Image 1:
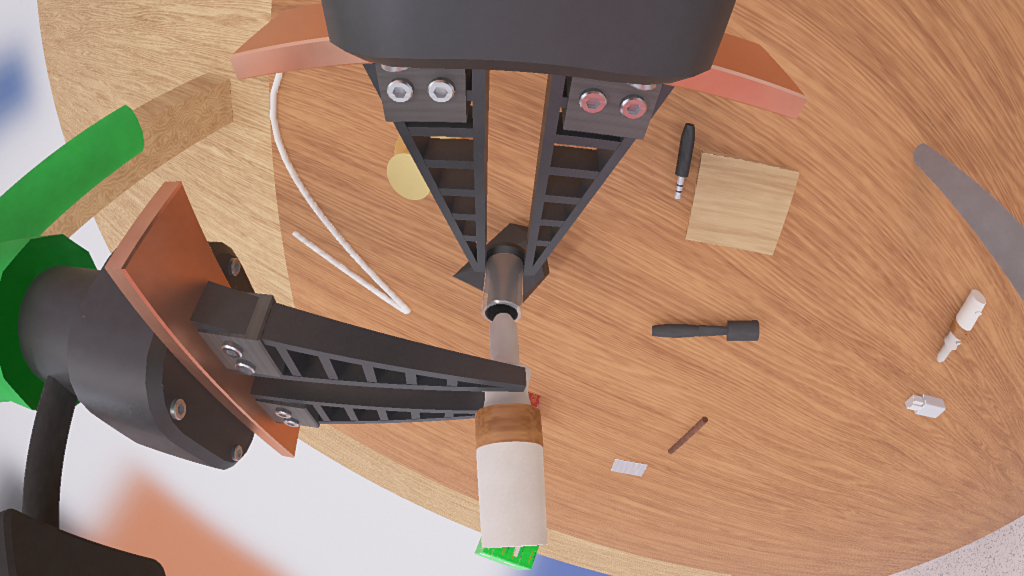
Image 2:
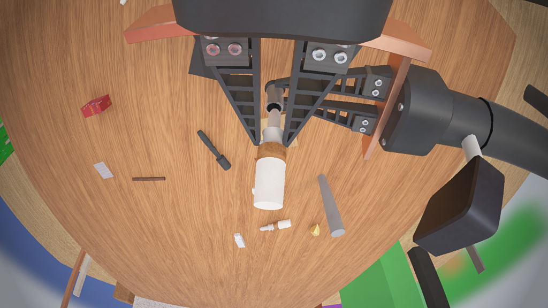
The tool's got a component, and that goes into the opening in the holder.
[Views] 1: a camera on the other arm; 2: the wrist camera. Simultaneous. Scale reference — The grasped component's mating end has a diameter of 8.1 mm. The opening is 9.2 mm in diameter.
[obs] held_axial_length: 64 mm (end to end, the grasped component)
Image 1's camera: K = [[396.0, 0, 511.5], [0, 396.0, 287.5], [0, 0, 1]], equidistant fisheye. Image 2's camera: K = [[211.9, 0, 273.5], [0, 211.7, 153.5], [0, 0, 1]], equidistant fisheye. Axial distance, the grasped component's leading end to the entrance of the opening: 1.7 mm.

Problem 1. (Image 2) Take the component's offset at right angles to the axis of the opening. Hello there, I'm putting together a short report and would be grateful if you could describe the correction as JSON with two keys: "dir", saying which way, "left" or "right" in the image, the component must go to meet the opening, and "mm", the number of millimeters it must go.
{"dir": "left", "mm": 0.8}

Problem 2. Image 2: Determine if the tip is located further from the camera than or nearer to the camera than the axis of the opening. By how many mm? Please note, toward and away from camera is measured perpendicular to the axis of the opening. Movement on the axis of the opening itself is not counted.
0.4 mm further

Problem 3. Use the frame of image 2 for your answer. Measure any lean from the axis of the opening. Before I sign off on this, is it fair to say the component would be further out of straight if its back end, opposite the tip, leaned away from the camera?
Yes

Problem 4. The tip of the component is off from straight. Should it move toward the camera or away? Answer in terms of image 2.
away
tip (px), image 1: (503, 317)
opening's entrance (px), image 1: (501, 314)
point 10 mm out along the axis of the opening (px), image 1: (499, 342)
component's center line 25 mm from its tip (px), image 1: (506, 396)
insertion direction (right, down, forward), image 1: [0.04, -0.77, 0.64]
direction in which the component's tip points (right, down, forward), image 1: [-0.05, -0.79, 0.61]
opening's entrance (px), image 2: (273, 108)
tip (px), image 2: (275, 110)
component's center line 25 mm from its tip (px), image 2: (272, 142)
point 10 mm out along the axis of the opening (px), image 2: (273, 119)
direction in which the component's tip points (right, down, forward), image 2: [0.06, -0.86, 0.50]
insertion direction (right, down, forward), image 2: [0.04, -0.81, 0.58]
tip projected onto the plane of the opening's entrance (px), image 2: (275, 109)
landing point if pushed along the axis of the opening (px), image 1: (503, 312)

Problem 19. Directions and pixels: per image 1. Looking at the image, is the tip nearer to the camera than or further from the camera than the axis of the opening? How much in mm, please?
0.7 mm nearer
